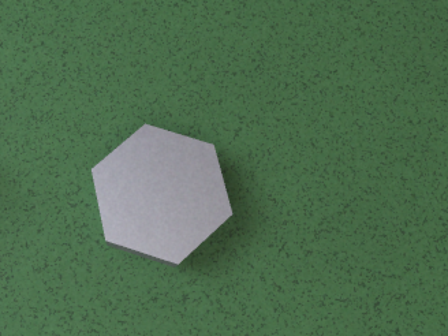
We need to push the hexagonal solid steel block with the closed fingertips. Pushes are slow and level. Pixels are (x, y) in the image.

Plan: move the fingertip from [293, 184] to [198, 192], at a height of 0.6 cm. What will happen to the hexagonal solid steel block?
It slides along with almost no turn.

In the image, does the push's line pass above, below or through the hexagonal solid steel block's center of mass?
Through it

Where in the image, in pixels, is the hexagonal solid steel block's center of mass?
[159, 195]
